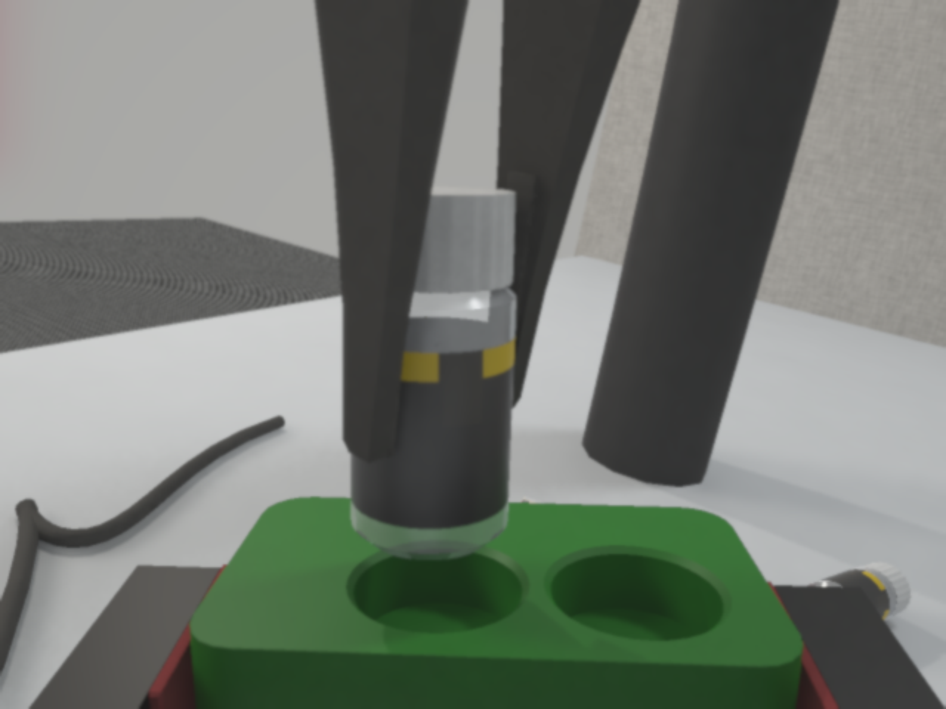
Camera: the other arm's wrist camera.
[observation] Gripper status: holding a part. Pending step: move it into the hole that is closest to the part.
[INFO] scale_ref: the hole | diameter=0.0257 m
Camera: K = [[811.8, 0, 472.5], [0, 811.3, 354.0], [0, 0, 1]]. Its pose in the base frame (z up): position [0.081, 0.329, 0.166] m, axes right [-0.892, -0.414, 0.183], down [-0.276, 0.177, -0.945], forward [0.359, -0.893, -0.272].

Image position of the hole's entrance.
[438, 581]

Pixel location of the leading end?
[429, 528]

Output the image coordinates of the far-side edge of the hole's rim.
[438, 542]

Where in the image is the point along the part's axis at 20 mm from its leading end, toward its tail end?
[431, 399]

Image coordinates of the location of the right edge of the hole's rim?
[522, 580]

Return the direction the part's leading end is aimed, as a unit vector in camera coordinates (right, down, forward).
[-0.02, 0.97, 0.24]

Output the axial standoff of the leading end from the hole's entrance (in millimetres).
9

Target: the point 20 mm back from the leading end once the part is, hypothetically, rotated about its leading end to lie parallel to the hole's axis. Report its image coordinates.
[430, 398]

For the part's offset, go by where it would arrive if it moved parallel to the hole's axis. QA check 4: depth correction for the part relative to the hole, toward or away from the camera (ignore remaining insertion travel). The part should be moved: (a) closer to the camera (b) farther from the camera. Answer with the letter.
b

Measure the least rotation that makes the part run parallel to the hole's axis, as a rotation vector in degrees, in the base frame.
[0, 1, 0]

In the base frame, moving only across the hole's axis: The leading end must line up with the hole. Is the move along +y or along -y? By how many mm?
2 mm -y

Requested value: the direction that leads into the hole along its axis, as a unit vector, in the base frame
[-0.17, -0.03, -0.98]

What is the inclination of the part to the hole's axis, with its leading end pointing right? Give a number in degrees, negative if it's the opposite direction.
0

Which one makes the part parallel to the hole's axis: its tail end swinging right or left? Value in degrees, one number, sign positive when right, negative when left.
0
